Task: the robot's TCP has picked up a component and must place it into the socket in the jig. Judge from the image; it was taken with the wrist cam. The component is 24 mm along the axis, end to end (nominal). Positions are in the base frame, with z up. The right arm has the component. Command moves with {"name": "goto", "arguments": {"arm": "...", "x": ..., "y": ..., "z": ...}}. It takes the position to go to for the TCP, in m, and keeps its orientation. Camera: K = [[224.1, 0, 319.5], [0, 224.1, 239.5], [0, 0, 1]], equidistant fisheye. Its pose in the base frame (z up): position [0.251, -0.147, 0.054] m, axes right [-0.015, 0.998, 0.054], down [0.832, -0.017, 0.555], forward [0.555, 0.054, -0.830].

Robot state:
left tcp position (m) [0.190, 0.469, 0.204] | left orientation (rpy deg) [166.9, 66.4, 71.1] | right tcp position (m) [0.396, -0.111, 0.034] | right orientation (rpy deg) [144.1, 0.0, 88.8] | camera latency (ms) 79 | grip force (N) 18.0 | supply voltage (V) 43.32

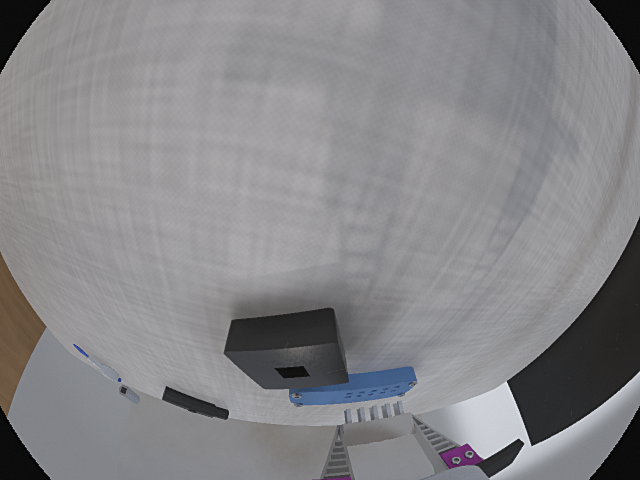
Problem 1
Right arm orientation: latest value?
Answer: [144.1, 0.0, 88.8]
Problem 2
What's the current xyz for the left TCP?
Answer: [0.190, 0.469, 0.204]
